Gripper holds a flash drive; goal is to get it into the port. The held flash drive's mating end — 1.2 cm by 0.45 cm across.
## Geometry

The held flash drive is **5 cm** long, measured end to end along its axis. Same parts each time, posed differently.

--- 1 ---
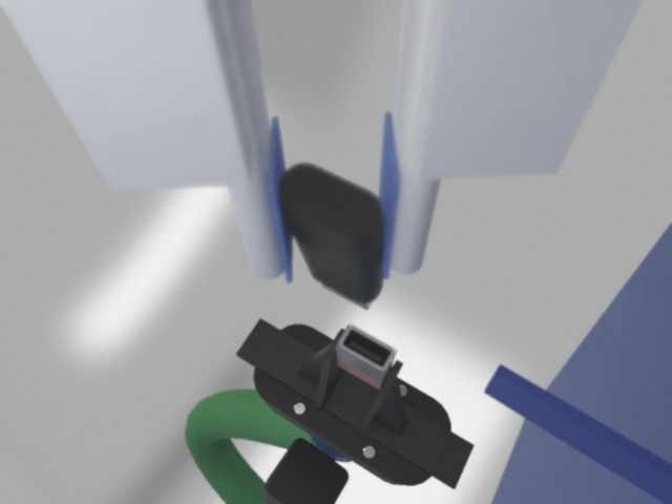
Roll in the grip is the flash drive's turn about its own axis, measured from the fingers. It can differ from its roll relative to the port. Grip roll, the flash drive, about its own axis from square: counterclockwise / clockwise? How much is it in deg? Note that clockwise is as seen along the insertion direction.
clockwise, 31°
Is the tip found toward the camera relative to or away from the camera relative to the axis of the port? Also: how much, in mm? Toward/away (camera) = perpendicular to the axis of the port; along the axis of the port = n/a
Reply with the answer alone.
away, 6.0 mm
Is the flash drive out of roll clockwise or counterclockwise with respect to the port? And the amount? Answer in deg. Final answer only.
counterclockwise, 1°
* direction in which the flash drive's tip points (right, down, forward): [0.08, 0.32, 0.94]

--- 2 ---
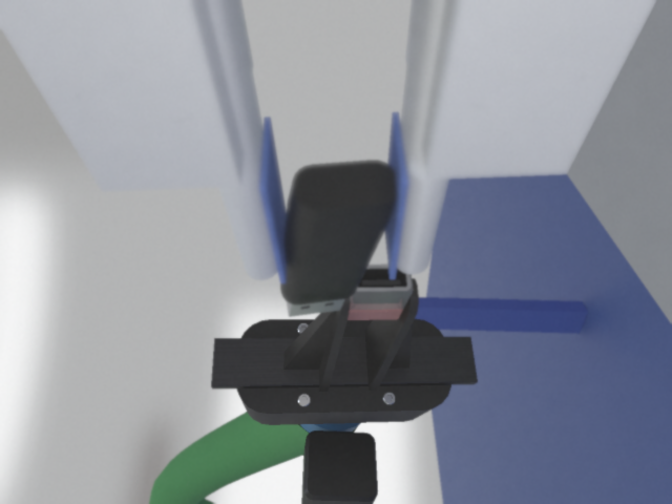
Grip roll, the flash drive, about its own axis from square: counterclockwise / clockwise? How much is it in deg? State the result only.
counterclockwise, 9°
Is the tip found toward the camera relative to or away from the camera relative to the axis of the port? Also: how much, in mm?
toward, 13.1 mm
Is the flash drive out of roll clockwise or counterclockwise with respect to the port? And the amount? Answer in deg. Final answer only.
counterclockwise, 9°
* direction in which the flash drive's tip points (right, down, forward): [-0.13, 0.42, 0.90]

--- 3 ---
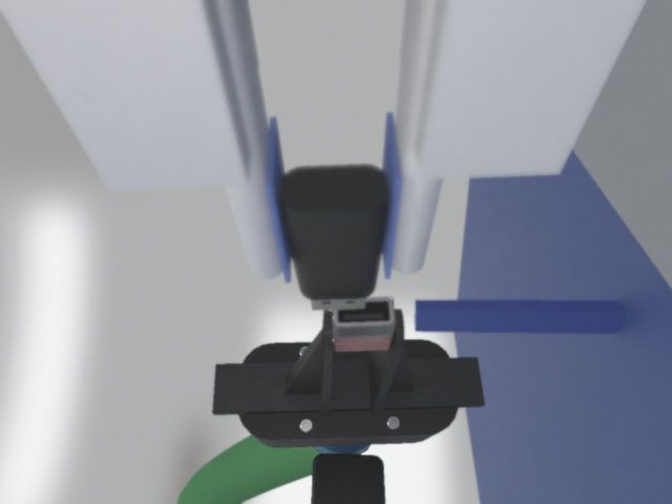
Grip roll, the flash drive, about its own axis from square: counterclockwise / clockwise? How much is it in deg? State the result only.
0°
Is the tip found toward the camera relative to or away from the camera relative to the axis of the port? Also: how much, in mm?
toward, 0.4 mm
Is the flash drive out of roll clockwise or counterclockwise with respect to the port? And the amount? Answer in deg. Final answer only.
0°
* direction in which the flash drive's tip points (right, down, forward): [0.01, 0.39, 0.92]

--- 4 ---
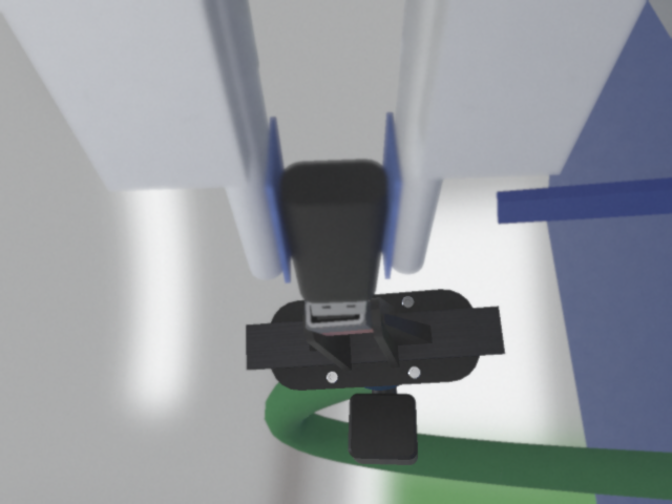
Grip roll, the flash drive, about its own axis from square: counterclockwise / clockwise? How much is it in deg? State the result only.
0°
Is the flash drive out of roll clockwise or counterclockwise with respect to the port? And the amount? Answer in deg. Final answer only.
0°
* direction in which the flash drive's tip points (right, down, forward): [0.02, 0.43, 0.90]

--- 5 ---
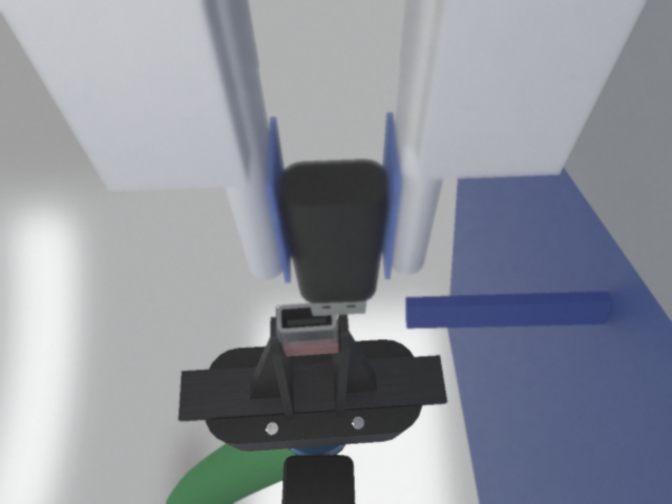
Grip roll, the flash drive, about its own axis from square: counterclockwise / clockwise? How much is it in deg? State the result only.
0°
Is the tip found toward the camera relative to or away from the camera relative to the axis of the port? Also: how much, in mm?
toward, 2.2 mm
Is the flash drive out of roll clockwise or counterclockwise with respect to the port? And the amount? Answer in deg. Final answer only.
clockwise, 2°
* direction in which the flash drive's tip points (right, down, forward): [0.02, 0.43, 0.90]

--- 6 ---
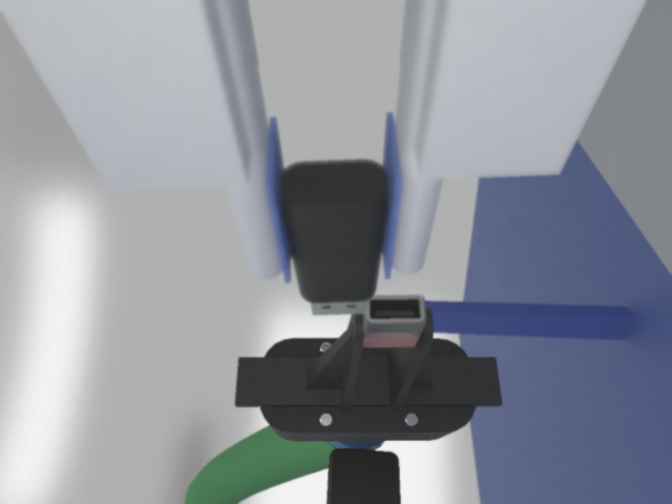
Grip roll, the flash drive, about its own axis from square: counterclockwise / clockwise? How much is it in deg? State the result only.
0°
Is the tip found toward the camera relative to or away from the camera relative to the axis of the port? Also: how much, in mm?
toward, 5.1 mm
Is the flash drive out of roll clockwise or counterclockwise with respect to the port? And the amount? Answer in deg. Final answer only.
counterclockwise, 2°
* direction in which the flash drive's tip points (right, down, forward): [0.02, 0.43, 0.90]

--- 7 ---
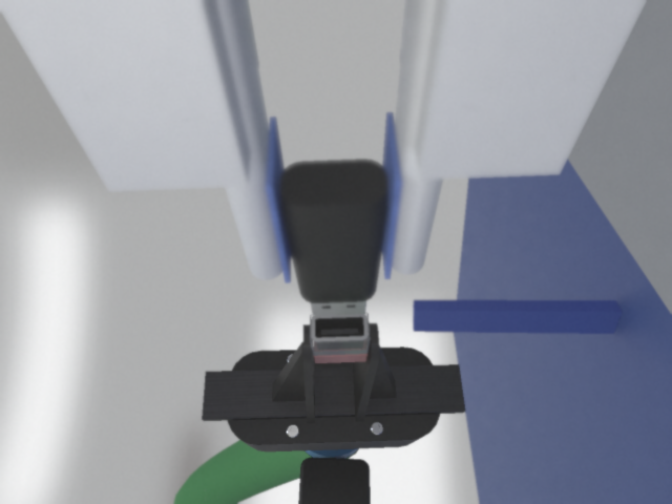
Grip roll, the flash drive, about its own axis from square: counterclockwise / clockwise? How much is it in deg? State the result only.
0°
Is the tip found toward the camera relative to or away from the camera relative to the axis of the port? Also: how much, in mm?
0.0 mm
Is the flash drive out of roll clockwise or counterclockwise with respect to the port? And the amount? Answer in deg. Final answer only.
0°
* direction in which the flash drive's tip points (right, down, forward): [0.02, 0.43, 0.90]

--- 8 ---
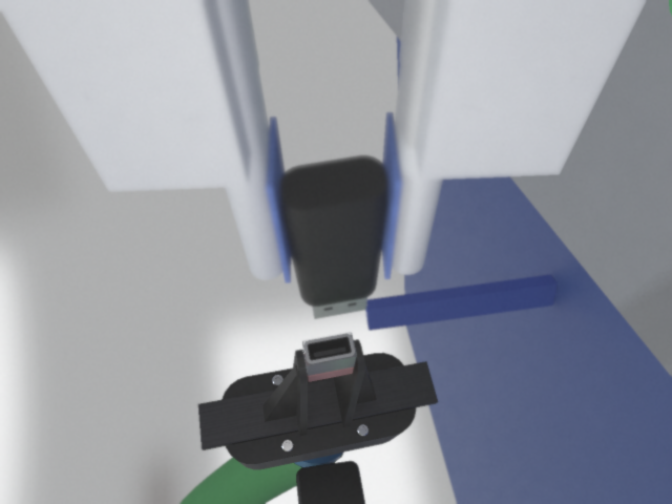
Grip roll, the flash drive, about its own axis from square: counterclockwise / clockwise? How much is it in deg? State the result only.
counterclockwise, 9°
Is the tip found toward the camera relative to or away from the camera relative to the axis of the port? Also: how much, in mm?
toward, 0.7 mm
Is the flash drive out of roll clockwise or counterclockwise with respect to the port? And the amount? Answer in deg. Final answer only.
clockwise, 1°
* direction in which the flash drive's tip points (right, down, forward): [0.02, 0.43, 0.90]
